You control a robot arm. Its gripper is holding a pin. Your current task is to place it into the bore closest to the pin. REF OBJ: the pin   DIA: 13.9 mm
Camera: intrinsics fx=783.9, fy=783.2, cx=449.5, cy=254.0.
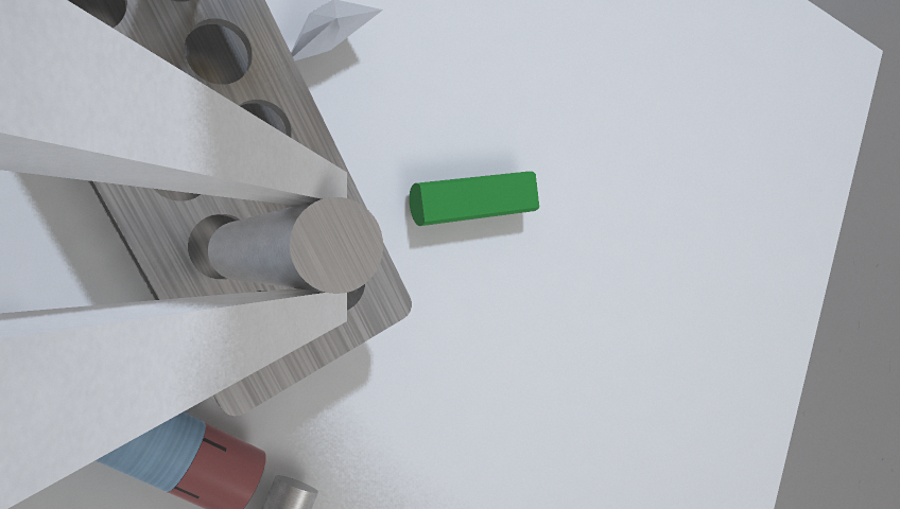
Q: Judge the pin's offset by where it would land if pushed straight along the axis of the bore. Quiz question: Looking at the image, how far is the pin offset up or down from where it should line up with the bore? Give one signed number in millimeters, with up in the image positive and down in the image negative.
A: -1 mm
